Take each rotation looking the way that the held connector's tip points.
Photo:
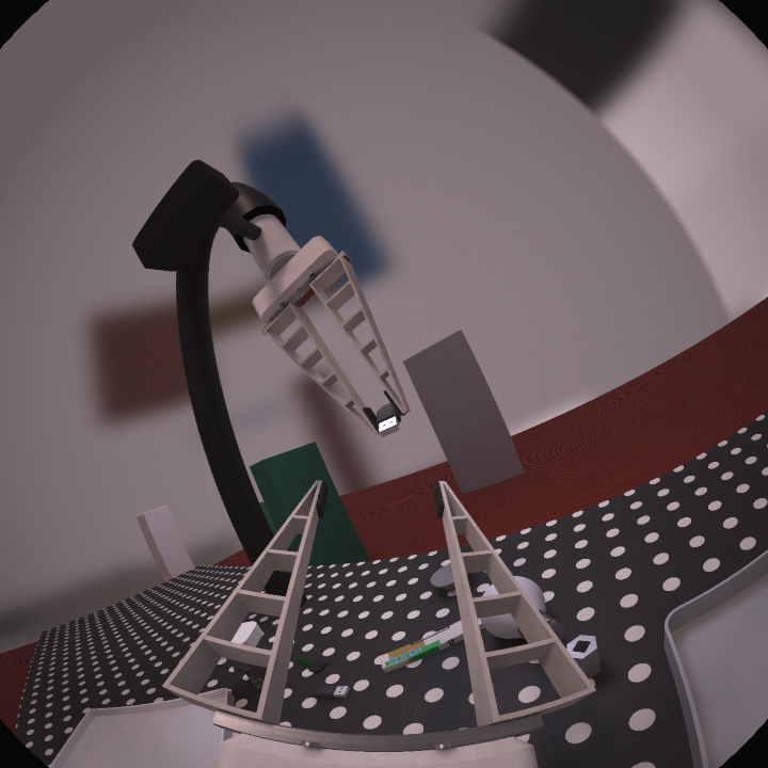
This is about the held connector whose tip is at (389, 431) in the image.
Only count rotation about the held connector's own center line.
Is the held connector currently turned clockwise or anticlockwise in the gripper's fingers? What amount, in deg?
anticlockwise, 15°

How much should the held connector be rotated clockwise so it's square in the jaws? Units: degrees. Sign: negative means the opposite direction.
15
